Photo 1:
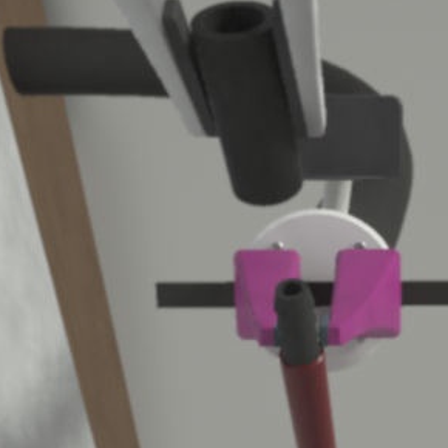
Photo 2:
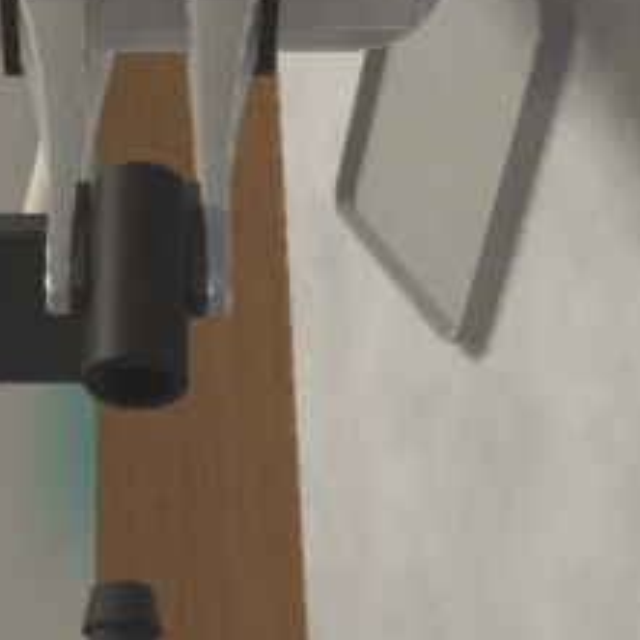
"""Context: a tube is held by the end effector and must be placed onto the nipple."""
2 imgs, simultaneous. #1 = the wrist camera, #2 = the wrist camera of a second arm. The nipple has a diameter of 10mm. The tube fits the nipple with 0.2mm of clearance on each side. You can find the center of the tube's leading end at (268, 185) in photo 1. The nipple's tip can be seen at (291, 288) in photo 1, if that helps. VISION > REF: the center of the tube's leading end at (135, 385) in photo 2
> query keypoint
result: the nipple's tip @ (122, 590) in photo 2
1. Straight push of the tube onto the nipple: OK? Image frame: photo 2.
Not yet. Tilt the tube's tail end 3° nearer to the camera, pivoting on its leading end. Move the tube 0.002 m to the left and 0.001 m further from the camera. Then push it straight on.
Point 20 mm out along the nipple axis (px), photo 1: (280, 219)
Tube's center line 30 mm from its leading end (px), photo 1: (239, 42)
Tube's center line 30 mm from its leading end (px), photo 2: (139, 212)
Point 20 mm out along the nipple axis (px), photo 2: (123, 442)
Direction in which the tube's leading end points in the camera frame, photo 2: [-0.07, 0.78, -0.62]
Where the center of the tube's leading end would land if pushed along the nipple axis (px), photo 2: (134, 588)
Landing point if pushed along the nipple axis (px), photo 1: (285, 286)
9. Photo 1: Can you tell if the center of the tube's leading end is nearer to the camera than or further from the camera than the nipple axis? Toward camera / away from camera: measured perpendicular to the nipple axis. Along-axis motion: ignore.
Further
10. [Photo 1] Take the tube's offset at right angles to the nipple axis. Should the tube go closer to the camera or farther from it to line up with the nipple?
Closer
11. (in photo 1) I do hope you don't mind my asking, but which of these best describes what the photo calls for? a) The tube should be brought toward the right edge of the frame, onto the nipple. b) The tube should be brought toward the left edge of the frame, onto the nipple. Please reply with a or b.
a
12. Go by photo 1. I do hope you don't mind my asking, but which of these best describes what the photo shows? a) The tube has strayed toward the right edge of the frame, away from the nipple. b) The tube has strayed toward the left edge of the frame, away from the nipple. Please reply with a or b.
b
